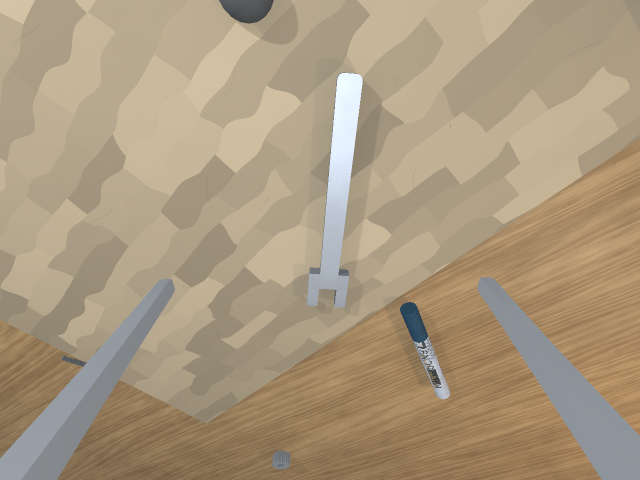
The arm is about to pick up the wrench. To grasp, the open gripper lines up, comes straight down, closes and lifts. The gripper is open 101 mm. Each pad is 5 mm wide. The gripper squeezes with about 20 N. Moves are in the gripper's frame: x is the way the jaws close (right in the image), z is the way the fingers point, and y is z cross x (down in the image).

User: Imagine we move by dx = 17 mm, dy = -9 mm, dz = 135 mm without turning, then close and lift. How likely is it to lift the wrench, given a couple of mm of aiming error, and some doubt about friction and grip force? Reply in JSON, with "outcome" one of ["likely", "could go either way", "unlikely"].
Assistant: {"outcome": "unlikely"}

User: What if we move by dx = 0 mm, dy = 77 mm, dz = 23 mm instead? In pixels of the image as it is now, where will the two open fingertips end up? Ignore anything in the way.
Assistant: (229, 372) and (423, 372)

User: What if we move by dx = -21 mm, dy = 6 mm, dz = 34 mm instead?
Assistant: (163, 247) and (393, 245)

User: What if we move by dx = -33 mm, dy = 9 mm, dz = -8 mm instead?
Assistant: (69, 321) and (378, 320)

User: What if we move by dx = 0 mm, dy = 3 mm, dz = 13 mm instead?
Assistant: (189, 268) and (461, 266)

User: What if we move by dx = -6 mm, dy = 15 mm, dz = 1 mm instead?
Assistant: (168, 317) and (450, 316)

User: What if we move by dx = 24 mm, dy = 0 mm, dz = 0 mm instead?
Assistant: (245, 283) and (553, 282)

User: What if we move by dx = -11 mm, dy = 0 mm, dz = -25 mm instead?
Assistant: (91, 344) and (479, 343)

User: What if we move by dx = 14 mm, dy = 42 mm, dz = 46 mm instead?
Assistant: (256, 292) and (448, 291)
